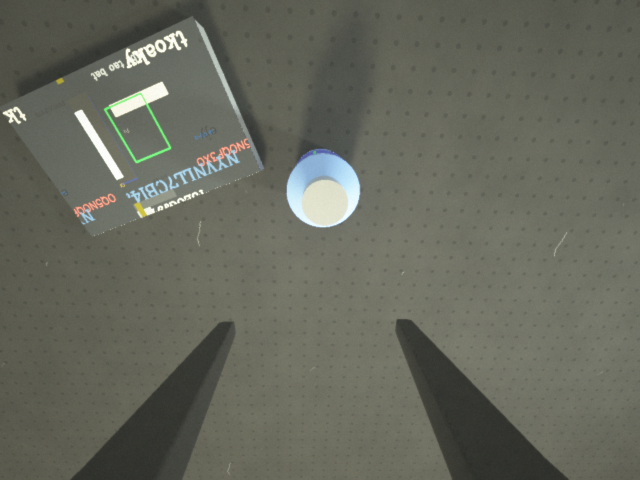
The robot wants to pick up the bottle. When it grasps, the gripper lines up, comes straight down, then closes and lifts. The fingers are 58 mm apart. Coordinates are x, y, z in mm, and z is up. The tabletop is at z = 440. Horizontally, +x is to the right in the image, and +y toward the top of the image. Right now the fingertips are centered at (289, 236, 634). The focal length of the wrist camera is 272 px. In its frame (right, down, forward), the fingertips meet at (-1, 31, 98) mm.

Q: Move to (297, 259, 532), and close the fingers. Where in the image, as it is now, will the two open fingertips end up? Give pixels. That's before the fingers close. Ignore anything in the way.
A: (283, 199) and (368, 199)

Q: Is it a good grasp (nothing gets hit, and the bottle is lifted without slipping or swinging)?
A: Yes

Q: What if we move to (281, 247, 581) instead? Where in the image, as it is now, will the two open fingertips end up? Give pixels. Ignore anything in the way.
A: (244, 243) and (355, 242)

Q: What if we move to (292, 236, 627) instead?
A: (247, 315) and (398, 313)

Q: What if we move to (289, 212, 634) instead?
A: (241, 377) and (389, 375)
